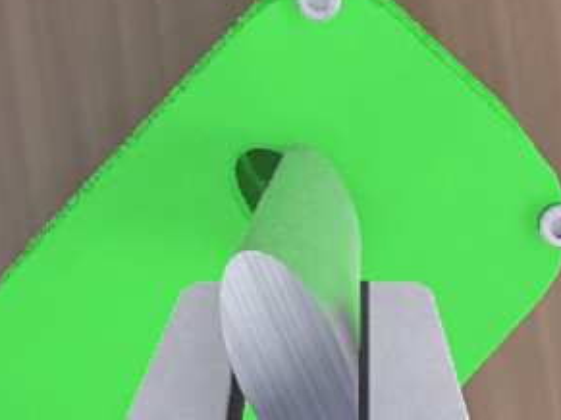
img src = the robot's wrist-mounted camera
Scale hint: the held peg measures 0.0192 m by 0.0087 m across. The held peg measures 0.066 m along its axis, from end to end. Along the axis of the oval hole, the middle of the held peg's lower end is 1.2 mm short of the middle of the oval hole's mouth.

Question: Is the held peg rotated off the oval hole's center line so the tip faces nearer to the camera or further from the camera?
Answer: Further
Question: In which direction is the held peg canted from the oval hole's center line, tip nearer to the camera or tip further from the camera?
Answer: Further
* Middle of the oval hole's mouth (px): (292, 206)
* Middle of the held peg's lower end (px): (320, 206)
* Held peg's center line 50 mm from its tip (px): (300, 306)
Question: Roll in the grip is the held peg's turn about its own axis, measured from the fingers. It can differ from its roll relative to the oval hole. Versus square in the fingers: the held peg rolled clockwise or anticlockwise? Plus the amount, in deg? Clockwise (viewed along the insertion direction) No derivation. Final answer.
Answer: Anticlockwise, 26 degrees
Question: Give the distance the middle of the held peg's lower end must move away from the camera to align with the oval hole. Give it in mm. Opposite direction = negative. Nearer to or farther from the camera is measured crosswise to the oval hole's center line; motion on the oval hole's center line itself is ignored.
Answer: 0.6
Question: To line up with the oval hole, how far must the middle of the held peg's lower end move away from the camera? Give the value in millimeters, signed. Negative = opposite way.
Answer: 0.6
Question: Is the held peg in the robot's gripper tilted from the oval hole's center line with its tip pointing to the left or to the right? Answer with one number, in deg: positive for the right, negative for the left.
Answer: 2
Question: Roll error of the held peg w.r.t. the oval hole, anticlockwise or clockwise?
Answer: Clockwise
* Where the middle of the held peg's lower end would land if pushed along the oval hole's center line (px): (321, 204)
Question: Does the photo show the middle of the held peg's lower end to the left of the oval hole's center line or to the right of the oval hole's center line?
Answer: Right
